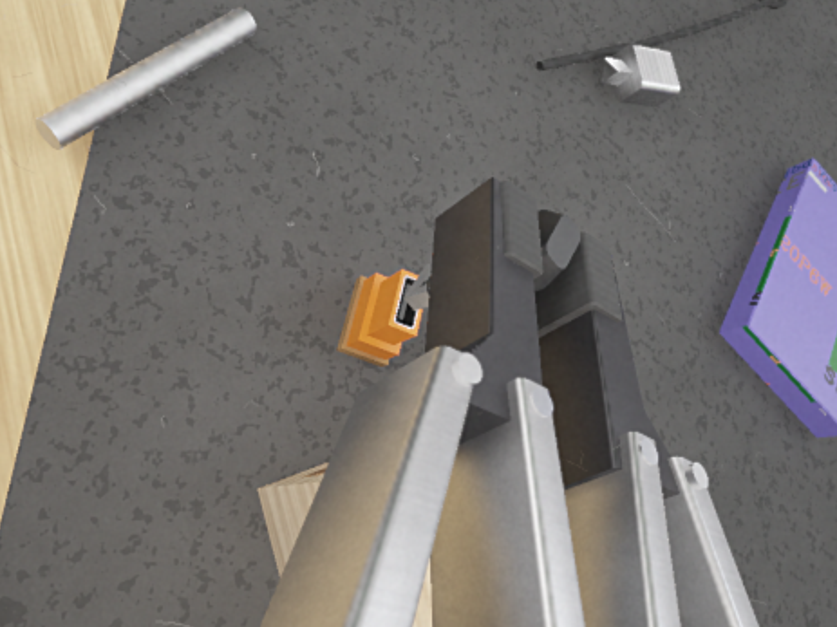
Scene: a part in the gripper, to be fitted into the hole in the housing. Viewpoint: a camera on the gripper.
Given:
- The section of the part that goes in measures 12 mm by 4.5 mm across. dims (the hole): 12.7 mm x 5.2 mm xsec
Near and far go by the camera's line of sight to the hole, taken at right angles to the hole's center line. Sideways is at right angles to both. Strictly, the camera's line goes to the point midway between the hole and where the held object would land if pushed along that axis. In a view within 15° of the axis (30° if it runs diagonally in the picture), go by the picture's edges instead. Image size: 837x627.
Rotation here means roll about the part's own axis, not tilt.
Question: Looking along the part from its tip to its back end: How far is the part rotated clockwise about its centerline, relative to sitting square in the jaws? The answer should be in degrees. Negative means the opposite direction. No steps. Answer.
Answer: -21.6
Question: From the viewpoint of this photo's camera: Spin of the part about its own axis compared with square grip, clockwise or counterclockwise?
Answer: Clockwise
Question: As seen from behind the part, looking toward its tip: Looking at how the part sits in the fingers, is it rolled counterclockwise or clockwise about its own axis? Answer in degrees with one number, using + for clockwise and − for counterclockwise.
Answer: 21.6
